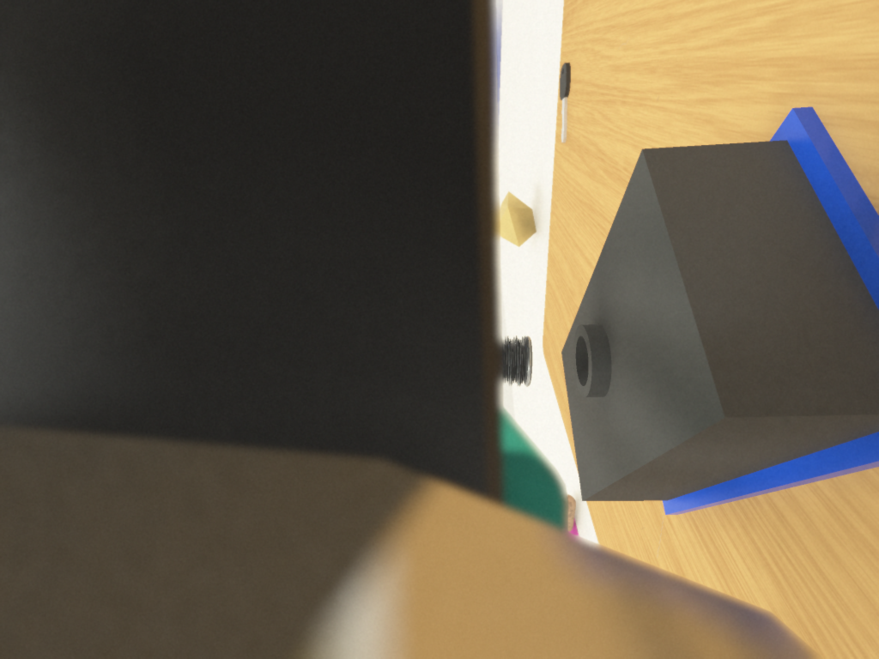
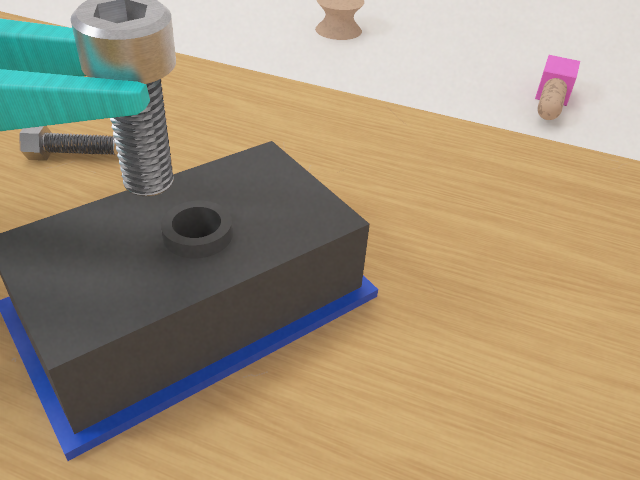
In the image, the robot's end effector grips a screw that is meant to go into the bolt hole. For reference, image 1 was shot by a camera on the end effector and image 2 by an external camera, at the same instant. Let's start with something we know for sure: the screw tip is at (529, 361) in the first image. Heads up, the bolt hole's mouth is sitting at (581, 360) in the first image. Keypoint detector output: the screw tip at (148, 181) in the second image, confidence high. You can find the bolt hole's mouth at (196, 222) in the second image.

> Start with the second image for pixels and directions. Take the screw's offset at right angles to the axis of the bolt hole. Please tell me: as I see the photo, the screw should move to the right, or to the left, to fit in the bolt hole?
To the right

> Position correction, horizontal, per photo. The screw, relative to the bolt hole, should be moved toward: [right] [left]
Right

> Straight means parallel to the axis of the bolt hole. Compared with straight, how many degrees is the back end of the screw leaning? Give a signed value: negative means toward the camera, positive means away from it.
-3.2°

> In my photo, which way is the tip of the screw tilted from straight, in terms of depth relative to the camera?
Away from the camera
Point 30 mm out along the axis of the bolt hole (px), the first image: (490, 363)
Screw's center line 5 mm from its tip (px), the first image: (512, 360)
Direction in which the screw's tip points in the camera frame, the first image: [1.00, 0.02, -0.08]
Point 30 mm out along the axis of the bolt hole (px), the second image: (188, 147)
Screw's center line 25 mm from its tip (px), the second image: (137, 114)
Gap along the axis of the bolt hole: 19 mm
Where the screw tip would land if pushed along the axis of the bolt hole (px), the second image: (156, 226)
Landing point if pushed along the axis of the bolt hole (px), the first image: (592, 359)
